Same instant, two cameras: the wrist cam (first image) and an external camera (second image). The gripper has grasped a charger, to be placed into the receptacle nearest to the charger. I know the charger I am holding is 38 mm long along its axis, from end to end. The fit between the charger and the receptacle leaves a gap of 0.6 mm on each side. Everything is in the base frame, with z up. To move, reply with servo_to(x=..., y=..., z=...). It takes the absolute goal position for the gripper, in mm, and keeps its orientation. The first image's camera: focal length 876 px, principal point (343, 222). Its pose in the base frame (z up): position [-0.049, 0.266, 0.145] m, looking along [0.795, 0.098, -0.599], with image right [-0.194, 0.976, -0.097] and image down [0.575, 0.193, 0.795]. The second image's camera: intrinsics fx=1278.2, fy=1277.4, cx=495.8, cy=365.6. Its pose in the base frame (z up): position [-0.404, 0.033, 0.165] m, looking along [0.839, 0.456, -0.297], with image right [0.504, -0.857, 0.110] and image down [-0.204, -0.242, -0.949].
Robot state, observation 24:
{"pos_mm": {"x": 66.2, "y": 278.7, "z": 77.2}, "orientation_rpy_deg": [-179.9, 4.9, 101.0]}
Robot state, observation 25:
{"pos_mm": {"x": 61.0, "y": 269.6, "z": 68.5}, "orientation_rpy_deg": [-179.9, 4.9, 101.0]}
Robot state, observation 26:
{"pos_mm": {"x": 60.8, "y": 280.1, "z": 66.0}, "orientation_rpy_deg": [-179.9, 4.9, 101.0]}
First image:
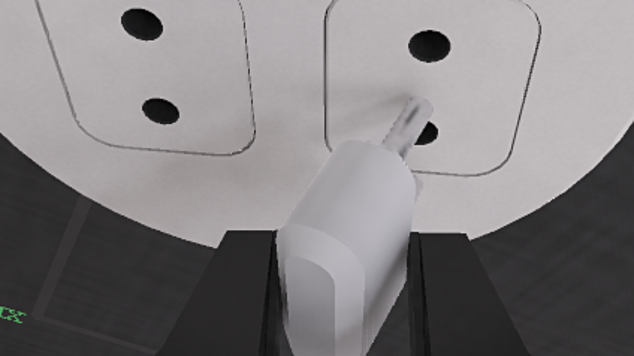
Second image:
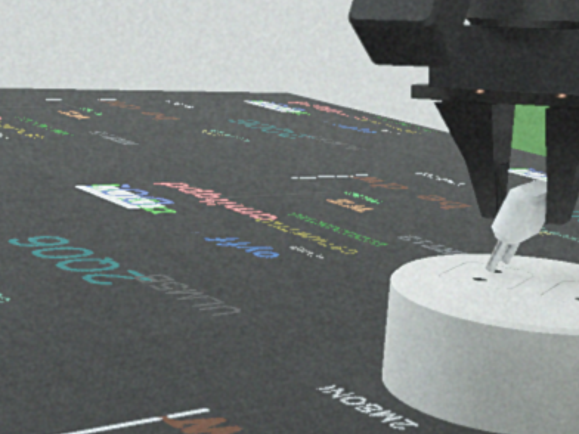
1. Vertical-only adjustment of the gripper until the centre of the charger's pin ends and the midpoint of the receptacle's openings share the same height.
servo_to(x=60.8, y=280.1, z=64.0)

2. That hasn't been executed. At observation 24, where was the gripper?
{"x": 66.2, "y": 278.7, "z": 77.2}

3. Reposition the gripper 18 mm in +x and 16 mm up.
servo_to(x=78.8, y=280.1, z=82.0)
